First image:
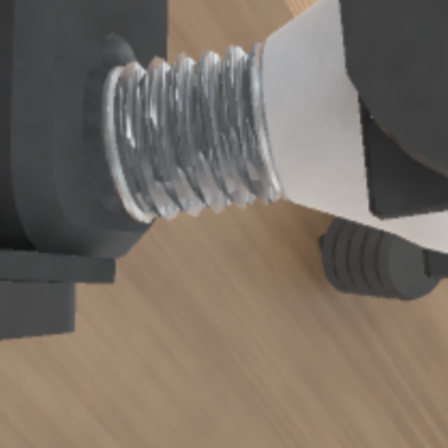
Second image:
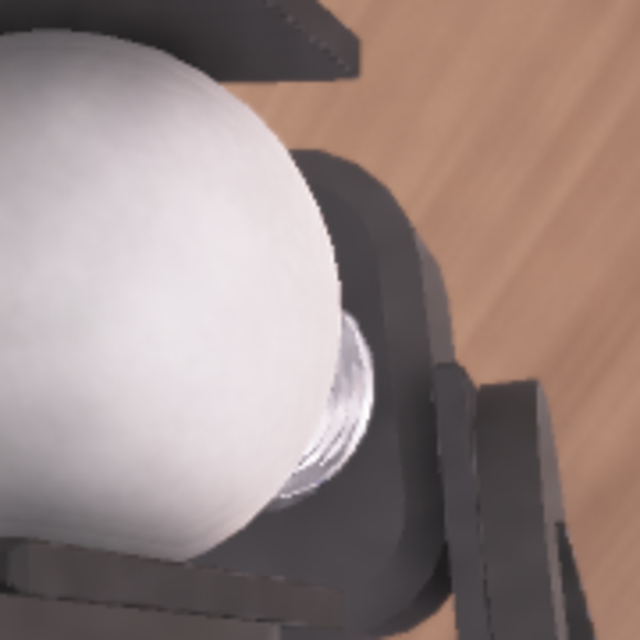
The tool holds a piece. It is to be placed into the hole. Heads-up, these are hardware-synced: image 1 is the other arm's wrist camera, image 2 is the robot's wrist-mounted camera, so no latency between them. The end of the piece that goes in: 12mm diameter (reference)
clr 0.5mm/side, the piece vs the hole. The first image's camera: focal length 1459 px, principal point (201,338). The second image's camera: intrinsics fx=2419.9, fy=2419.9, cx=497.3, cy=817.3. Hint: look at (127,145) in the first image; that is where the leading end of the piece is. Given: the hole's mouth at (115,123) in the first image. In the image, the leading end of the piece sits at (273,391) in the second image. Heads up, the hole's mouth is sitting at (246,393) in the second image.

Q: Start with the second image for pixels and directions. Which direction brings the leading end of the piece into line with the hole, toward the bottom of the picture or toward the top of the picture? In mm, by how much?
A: 0 mm

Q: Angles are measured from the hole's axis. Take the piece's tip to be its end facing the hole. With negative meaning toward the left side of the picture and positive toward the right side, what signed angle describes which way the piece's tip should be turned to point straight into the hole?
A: -9°
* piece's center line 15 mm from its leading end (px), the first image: (324,113)
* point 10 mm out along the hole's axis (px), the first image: (244,123)
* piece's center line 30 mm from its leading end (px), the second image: (31,299)
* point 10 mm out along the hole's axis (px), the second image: (208,370)
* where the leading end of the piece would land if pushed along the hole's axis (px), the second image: (276,394)
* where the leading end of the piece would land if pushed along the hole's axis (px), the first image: (114,145)

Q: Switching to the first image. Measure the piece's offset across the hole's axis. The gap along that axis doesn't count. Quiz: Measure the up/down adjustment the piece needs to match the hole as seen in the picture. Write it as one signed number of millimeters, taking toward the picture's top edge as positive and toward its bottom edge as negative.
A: +2 mm

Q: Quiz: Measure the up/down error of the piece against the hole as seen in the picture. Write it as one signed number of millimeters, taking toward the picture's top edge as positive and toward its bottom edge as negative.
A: -2 mm
